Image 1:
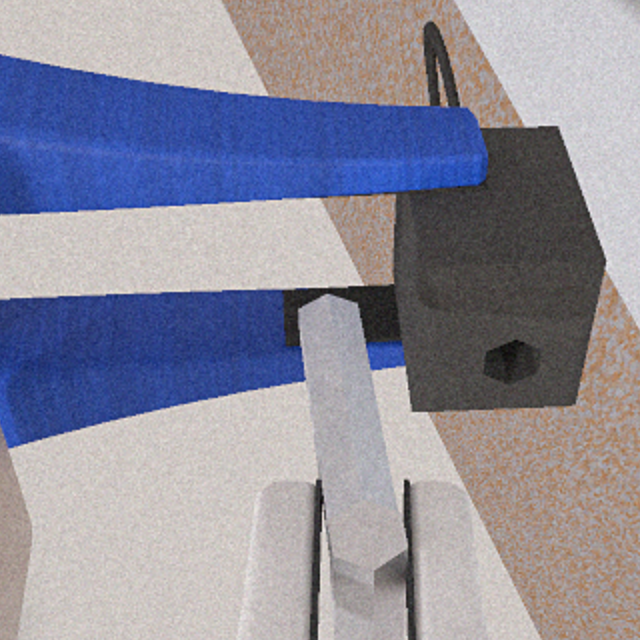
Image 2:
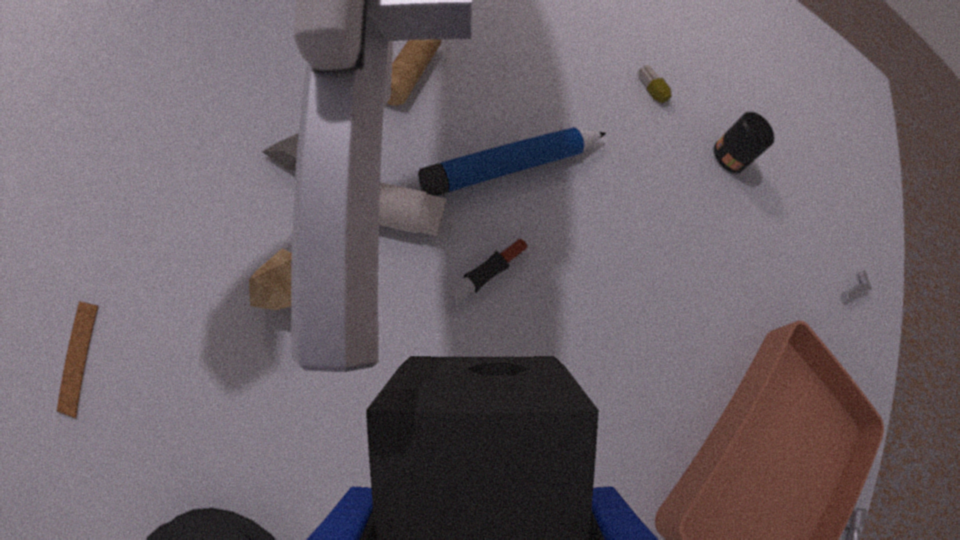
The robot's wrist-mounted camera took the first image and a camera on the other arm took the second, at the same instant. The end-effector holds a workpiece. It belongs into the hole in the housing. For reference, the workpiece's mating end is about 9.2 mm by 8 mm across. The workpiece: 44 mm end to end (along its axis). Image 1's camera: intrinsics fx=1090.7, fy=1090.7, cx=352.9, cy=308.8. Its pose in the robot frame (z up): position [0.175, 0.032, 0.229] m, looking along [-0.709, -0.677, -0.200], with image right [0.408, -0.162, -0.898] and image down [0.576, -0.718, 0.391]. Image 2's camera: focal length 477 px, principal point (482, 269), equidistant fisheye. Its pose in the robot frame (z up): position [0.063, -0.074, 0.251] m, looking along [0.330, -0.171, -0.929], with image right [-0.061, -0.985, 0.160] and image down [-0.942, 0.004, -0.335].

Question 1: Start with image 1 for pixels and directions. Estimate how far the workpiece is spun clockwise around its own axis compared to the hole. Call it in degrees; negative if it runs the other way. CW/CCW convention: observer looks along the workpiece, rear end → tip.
-1
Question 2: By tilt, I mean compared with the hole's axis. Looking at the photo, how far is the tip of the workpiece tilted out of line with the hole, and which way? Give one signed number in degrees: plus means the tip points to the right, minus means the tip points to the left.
-4°
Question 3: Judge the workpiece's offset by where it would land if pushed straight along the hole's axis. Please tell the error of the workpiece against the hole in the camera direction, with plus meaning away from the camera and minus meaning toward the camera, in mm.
-21.5 mm
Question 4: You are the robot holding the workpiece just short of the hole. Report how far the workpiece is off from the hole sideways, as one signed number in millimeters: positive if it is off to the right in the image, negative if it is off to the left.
-24.9 mm
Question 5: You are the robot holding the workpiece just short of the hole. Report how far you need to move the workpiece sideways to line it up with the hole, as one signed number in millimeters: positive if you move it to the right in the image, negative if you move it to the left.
+24.9 mm
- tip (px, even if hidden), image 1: (328, 316)
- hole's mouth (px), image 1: (512, 362)
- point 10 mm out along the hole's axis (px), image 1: (523, 411)
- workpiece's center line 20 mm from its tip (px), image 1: (346, 427)
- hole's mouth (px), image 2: (497, 369)
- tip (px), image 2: (334, 365)
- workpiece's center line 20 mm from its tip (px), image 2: (337, 168)
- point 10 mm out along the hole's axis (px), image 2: (497, 305)
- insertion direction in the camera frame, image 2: [0.00, 1.00, 0.02]
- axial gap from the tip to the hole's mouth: 6.6 mm
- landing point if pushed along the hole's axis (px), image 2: (338, 427)
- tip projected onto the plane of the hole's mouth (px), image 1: (325, 283)
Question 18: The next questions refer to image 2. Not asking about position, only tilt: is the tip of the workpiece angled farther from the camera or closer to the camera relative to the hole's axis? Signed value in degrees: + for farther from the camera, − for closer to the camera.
-4
